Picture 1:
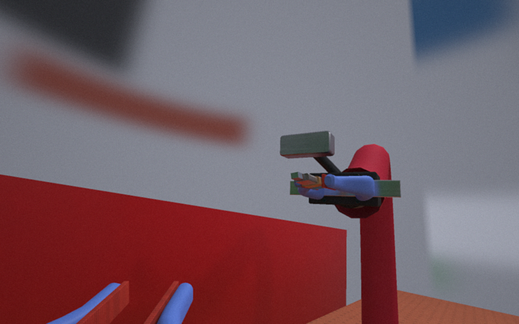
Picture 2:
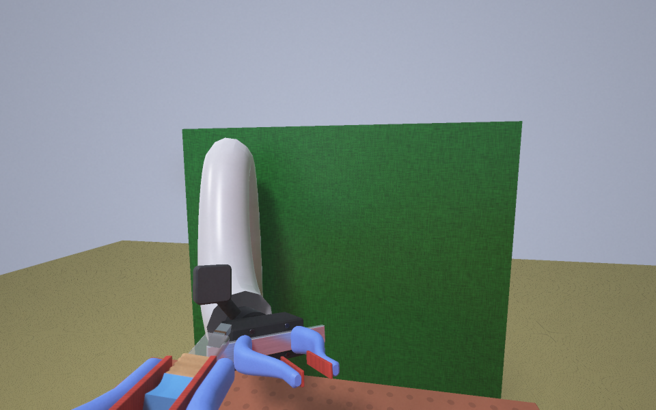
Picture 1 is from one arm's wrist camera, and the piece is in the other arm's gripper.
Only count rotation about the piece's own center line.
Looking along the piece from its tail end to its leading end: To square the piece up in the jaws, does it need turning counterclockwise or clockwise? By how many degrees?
10° counterclockwise
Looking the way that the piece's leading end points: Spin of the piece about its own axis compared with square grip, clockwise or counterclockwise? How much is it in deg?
10° clockwise
